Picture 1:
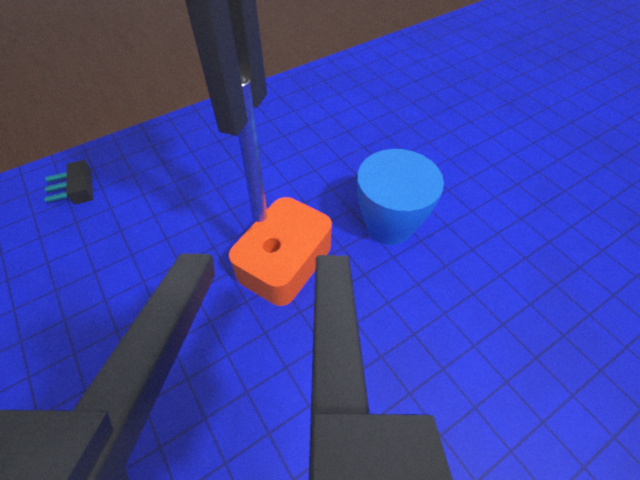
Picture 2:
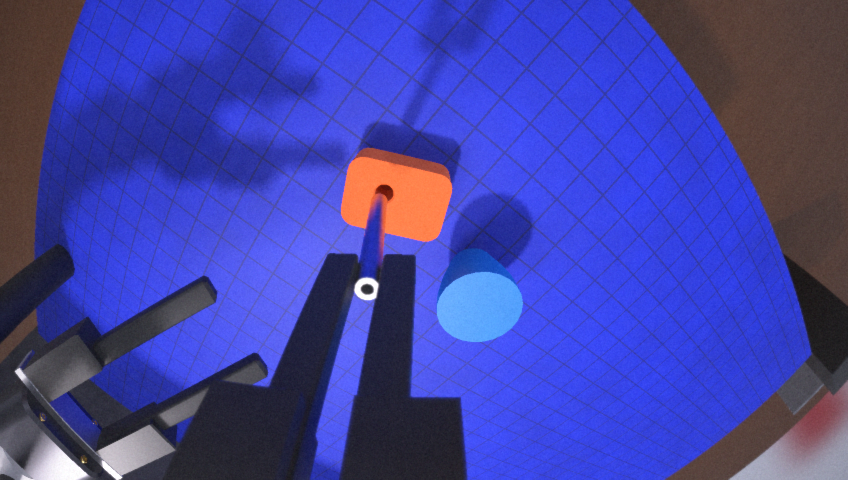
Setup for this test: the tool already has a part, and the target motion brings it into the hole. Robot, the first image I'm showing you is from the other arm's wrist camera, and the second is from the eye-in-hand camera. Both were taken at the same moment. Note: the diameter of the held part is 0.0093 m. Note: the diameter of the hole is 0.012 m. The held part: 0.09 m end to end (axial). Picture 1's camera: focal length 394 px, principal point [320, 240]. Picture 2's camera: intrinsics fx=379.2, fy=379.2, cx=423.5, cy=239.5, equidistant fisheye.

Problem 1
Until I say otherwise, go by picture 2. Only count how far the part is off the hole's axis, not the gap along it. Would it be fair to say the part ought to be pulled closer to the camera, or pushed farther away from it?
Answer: pushed

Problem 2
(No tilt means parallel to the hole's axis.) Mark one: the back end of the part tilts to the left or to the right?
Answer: right

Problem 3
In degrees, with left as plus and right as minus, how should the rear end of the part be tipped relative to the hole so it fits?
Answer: +3°

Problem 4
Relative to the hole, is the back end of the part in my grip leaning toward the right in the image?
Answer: Yes
